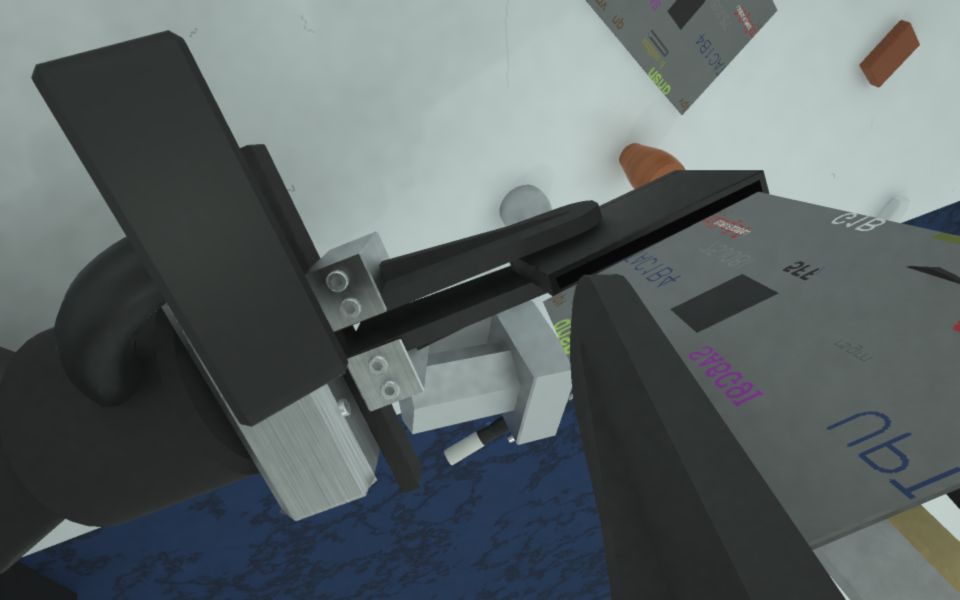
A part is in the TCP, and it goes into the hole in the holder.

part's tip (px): [648, 249]
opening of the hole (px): [661, 233]
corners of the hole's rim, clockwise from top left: [555, 277], [759, 179], [762, 191], [560, 289]
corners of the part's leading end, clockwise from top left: [547, 298], [752, 194], [753, 198], [549, 301]
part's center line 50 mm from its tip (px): [759, 323]
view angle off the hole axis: 30 deg
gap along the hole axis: 5.2 mm
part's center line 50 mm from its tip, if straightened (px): [819, 297]
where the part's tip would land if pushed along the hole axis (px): [637, 246]
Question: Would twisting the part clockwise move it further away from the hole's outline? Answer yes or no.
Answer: No
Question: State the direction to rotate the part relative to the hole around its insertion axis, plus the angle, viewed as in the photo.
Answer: clockwise, 5°
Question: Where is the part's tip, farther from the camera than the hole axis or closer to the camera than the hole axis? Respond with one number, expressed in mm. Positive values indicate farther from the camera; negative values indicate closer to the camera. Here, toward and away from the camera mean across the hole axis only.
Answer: -5.1
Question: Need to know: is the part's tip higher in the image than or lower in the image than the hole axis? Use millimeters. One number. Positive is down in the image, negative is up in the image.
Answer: +4.3
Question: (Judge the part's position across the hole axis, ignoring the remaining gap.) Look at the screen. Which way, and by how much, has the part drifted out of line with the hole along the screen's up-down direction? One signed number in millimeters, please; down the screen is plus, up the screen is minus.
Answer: +4.3 mm
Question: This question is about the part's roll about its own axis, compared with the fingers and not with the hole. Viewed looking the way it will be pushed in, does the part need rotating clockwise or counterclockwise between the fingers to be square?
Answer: clockwise
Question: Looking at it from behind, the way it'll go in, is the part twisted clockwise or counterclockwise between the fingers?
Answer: counterclockwise
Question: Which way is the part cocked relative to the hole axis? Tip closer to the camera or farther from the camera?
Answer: farther
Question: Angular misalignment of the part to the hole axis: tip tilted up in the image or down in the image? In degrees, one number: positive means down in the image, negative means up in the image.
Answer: -6
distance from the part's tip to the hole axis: 6.7 mm
